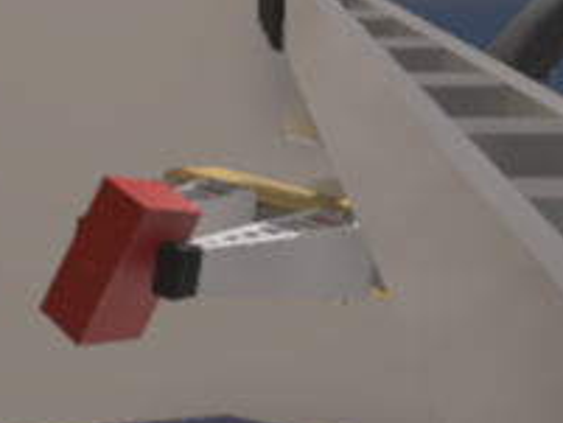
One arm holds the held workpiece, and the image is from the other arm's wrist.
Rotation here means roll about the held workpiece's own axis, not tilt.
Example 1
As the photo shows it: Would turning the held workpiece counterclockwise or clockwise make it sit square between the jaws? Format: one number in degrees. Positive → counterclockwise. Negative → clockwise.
18

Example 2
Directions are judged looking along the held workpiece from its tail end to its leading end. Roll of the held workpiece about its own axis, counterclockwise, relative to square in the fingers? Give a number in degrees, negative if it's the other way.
18

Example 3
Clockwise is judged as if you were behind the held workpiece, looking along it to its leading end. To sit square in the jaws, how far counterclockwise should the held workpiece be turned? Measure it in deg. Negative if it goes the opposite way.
-18
